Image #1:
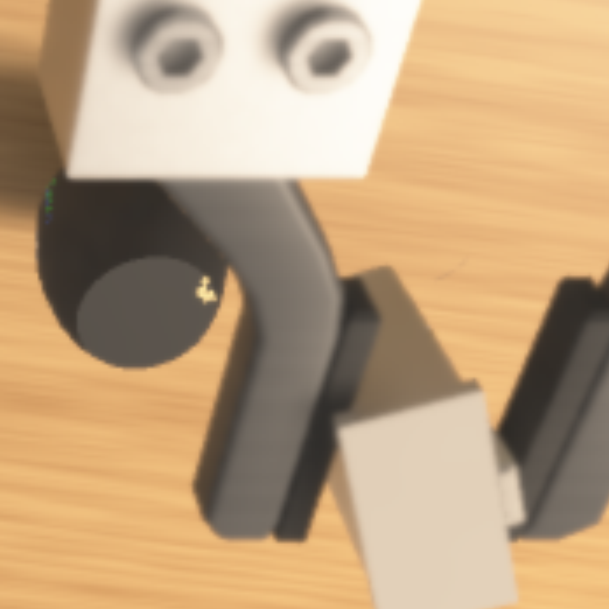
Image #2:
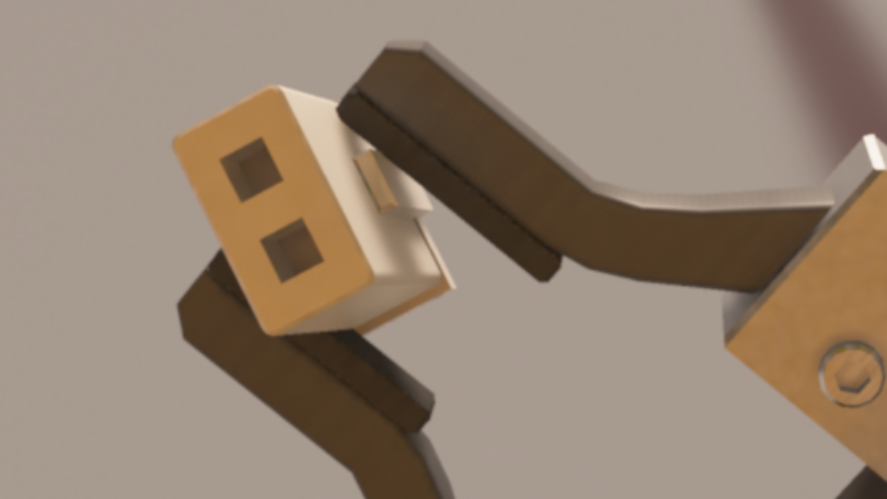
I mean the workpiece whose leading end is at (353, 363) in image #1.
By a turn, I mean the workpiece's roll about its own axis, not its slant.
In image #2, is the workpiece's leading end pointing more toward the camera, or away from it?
toward
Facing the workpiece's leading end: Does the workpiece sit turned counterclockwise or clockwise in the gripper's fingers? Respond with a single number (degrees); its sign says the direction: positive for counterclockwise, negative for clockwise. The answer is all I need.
-21.0
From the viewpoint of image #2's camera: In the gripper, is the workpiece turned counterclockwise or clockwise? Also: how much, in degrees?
21.0 degrees clockwise
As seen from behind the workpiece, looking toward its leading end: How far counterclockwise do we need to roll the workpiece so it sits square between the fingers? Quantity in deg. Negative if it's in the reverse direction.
-21.0
